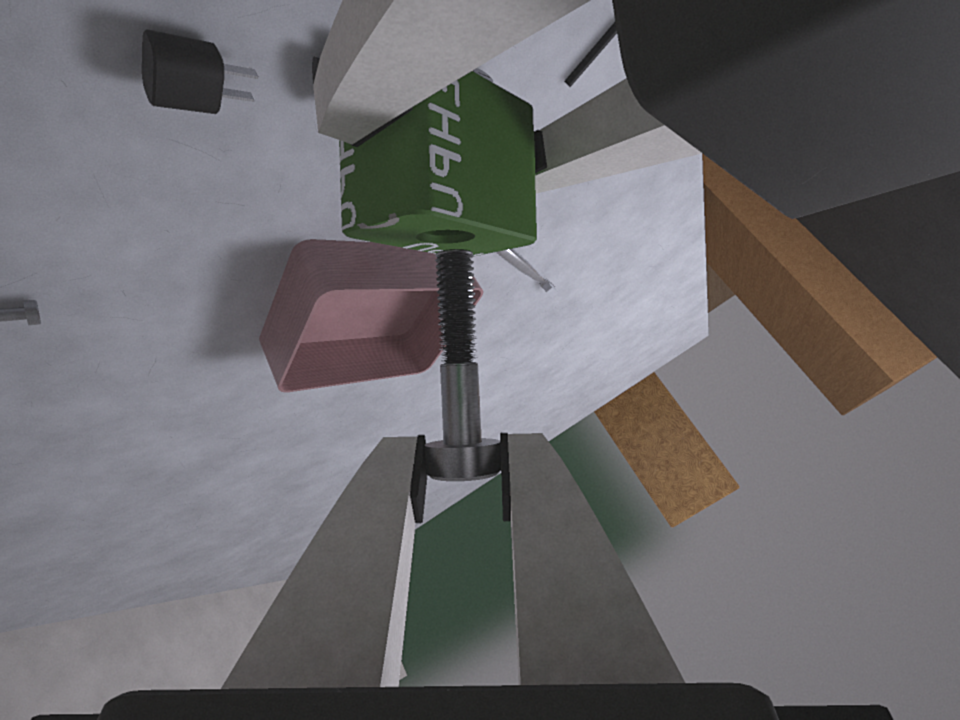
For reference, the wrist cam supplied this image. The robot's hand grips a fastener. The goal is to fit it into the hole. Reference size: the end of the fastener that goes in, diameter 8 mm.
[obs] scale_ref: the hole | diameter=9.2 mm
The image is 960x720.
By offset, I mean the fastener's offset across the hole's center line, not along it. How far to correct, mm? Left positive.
1.6 mm
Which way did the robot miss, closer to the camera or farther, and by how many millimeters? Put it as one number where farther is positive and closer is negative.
+2.9 mm
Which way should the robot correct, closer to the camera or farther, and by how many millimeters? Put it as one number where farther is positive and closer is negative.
-2.9 mm
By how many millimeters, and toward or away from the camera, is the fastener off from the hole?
2.9 mm away from the camera.
